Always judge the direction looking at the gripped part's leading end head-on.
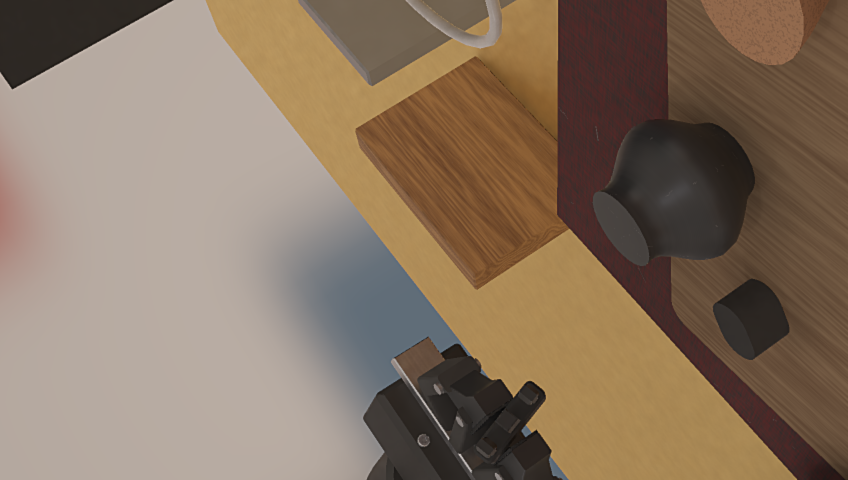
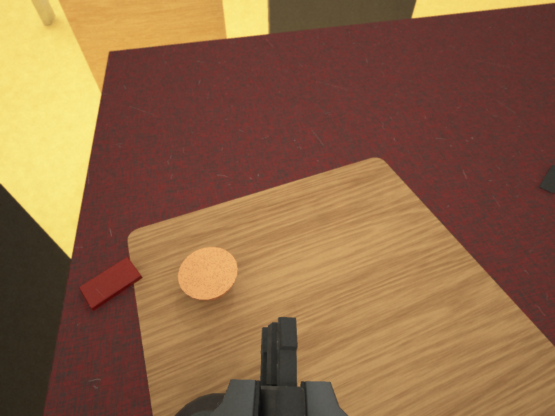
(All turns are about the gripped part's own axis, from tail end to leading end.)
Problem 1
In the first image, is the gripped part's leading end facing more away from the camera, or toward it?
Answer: Toward
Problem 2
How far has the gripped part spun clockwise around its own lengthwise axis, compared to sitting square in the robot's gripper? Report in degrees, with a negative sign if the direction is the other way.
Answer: -15.7
